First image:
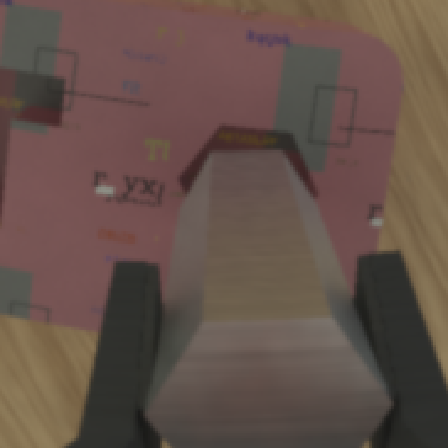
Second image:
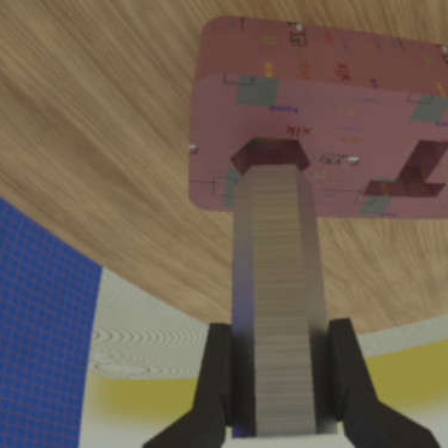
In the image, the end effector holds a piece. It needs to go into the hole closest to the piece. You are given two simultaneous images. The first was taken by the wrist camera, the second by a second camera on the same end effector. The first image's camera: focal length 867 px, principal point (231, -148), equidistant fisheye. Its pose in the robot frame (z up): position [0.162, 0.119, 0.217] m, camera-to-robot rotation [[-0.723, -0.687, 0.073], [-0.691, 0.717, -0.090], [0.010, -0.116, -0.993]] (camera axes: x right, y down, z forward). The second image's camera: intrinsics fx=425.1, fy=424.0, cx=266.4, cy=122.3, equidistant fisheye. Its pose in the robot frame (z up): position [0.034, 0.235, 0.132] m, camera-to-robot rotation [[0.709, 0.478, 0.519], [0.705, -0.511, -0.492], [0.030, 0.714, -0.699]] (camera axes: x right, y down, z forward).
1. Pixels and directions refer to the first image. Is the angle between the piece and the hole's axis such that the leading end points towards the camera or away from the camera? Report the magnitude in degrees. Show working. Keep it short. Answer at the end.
If it were straight, the piece would be seen about 17° from end-on
It's seen about 17° from end-on
Its rear end leans 17 - 17 = 0°
Final answer: 0°

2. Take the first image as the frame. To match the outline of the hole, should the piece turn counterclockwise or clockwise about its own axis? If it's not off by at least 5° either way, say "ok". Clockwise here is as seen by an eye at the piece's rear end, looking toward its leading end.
Clockwise
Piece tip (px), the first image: (248, 207)
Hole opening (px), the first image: (248, 187)
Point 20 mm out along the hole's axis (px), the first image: (251, 214)
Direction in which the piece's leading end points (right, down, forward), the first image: [-0.01, 0.12, 0.99]
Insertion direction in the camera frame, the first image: [-0.01, 0.12, 0.99]
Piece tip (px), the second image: (273, 186)
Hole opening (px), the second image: (270, 162)
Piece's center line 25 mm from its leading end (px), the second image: (276, 249)
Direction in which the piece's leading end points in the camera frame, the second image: [-0.03, -0.71, 0.70]
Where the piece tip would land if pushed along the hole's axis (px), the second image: (271, 160)
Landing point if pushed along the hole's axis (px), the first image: (246, 191)
